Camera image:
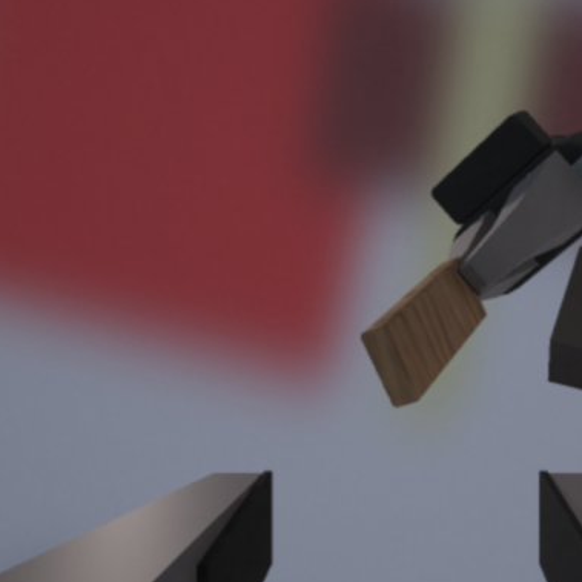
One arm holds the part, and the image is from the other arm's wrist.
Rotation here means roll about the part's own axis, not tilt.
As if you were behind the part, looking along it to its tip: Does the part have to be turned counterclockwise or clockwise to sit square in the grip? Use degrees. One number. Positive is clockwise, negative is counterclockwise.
18

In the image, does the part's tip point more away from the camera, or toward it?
toward

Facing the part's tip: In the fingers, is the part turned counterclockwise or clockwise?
clockwise
